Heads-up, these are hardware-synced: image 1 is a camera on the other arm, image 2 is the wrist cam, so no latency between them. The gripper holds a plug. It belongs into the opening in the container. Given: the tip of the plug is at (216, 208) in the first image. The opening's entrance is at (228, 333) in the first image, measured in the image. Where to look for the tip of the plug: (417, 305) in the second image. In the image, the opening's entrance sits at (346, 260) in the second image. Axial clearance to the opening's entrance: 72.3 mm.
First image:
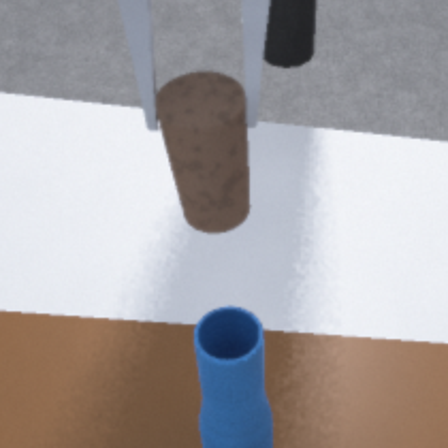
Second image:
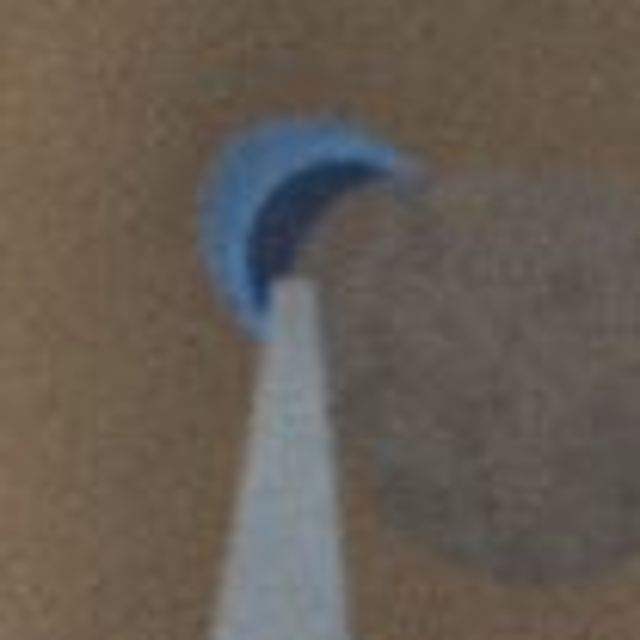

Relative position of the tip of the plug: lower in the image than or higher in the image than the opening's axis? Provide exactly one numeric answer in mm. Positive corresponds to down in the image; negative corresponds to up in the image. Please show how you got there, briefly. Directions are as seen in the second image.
Tip at (417, 305), opening at (346, 260)
Gap along the axis ≈ 72.3 mm
Pushed straight in, it lands at (349, 251)
Its miss has a component of 9.2 px up in the image
Scale that way ≈ 8.56 px/mm
Offset = 9.2 / 8.56 = 1.1 mm
Answer: -1.1

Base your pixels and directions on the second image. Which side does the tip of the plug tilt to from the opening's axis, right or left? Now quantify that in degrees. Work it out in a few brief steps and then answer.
Tip at (417, 305)
30 mm back along its center line: (485, 345)
If it were straight, that would be at (466, 345)
The difference has a component of 19.7 px right
At about 14.76 px/mm, that's 19.7 / 14.76 = 1.3 mm
Its tail end leans asin(1.3 / 30) = 2° that way, so its tip points left
Answer: Left, 2 deg

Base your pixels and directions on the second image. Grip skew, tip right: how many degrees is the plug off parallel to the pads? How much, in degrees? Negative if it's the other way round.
-3
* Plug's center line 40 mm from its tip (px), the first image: (201, 109)
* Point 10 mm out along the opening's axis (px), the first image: (227, 319)
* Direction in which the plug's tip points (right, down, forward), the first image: [0.02, 0.62, 0.78]
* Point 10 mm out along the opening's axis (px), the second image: (353, 266)
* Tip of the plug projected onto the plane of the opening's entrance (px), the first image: (227, 336)
